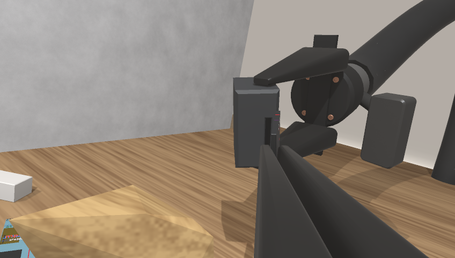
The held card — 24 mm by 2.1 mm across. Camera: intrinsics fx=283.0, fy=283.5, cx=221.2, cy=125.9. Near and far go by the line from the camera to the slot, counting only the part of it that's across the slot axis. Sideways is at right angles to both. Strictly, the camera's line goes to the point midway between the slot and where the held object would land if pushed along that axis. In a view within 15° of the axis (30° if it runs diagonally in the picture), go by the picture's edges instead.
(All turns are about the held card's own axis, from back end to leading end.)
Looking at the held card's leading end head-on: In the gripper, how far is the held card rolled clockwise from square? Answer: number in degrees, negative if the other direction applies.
5
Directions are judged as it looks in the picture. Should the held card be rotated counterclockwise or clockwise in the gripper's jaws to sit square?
clockwise
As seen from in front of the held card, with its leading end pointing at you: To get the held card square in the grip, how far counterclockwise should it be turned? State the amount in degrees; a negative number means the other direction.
5
